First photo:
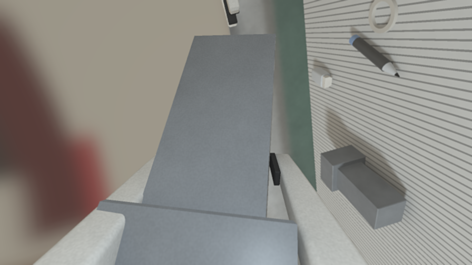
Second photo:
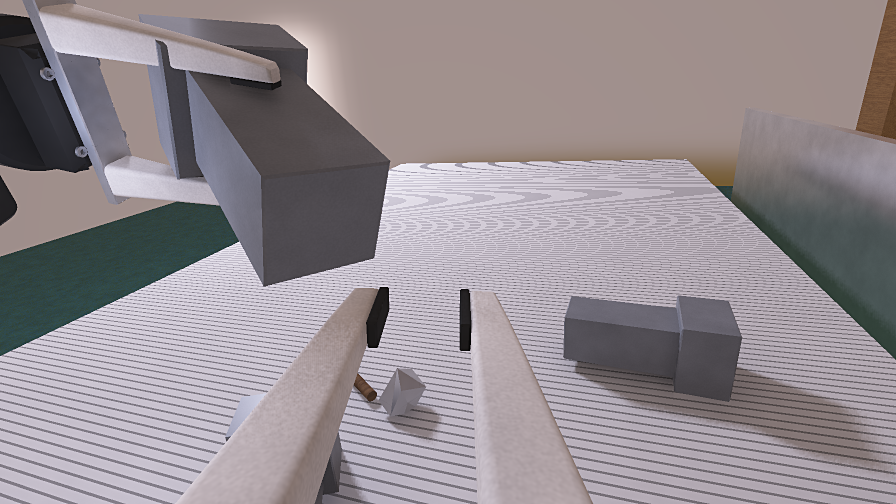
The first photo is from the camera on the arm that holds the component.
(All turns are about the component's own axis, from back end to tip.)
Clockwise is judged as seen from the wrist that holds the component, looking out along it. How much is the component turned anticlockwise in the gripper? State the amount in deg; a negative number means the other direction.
6
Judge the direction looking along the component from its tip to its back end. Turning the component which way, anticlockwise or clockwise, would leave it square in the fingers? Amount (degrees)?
Anticlockwise, 6°
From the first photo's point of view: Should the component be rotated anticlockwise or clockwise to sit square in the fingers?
Clockwise
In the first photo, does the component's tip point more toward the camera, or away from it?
Away
